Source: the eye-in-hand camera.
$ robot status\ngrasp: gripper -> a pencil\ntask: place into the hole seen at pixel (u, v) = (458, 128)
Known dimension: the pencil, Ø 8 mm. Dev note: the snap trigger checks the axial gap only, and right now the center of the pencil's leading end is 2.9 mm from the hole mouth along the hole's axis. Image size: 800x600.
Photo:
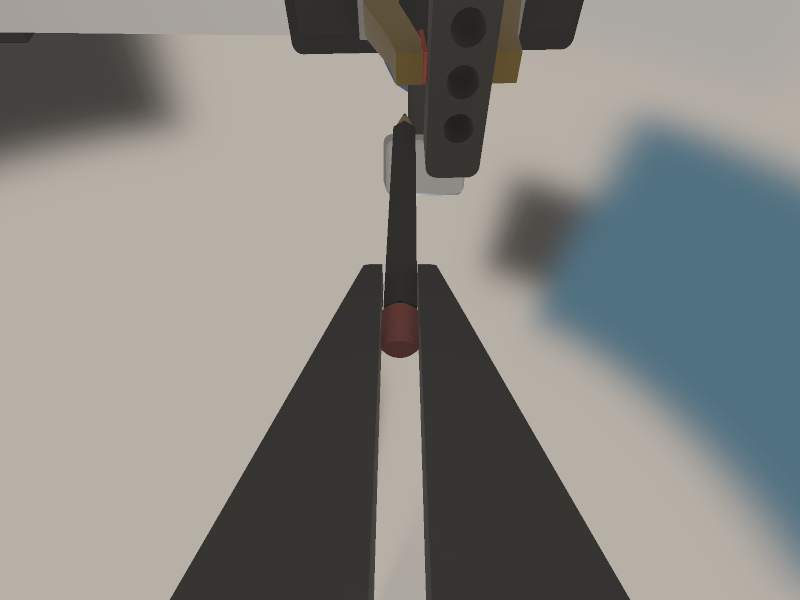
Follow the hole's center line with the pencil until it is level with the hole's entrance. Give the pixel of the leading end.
[404, 110]

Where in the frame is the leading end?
[404, 114]

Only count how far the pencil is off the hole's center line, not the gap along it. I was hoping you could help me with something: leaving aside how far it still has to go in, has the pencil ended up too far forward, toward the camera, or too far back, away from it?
forward

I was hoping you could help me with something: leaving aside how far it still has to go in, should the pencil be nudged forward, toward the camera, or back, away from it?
back

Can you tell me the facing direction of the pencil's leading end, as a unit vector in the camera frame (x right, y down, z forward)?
[0.02, -0.76, 0.64]

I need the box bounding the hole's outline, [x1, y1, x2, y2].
[443, 114, 473, 143]

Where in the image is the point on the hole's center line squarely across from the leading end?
[459, 132]

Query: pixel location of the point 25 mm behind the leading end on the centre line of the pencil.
[403, 155]

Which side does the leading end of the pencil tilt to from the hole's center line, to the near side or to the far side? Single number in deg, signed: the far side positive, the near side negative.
-1

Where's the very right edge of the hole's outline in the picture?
[473, 126]

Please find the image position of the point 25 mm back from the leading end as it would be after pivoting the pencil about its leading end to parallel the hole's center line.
[405, 153]
